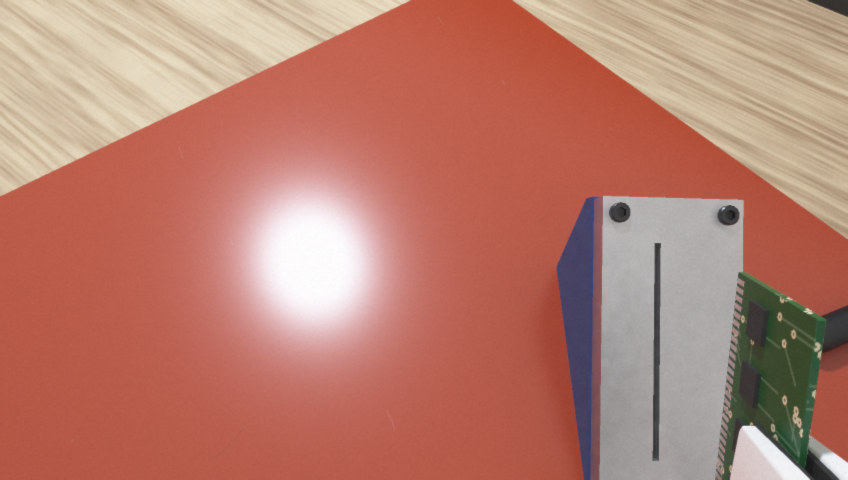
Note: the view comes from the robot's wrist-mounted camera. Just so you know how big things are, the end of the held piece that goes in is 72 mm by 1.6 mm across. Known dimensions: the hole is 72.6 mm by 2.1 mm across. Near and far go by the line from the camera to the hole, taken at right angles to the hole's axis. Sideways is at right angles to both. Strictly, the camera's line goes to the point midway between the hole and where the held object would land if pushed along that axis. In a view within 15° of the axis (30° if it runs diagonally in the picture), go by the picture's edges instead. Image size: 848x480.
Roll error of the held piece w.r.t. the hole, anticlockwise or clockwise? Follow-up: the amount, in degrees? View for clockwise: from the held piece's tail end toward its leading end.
0 degrees

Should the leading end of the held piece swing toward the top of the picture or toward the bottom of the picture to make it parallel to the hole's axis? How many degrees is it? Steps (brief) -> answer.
Leading end at [725, 413]
10 mm back along its center line: [742, 434]
If it were straight, that would be at [748, 424]
The difference has a component of 11.6 px toward the bottom of the picture
At about 4.36 px/mm, that's 11.6 / 4.36 = 2.7 mm
Its tail end leans asin(2.7 / 10) = 16° that way, so its leading end points toward the top of the picture
So: down, 16 degrees

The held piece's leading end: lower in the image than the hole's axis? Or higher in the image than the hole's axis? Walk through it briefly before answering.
Leading end at [725, 413], hole at [656, 351]
Gap along the axis ≈ 52.2 mm
Pushed straight in, it lands at [642, 374]
Its miss has a component of 26.6 px toward the bottom of the picture
Scale that way ≈ 2.99 px/mm
Offset = 26.6 / 2.99 = 8.9 mm
So: lower

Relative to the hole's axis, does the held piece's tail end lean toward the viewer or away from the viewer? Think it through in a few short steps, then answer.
Leading end at [725, 413]
10 mm back along its center line: [742, 434]
If it were straight, that would be at [748, 424]
The difference has a component of 1.9 px toward the viewer
At about 4.33 px/mm, that's 1.9 / 4.33 = 0.4 mm
Its tail end leans asin(0.4 / 10) = 2° that way, so its leading end points away from the viewer
So: toward

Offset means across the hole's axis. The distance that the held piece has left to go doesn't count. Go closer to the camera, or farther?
Farther.

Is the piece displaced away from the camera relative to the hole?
No
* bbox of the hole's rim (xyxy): [652, 245, 660, 457]
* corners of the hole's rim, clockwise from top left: [654, 245], [660, 246], [658, 457], [652, 457]
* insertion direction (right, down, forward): [-0.02, 0.04, 1.00]
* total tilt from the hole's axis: 16 degrees
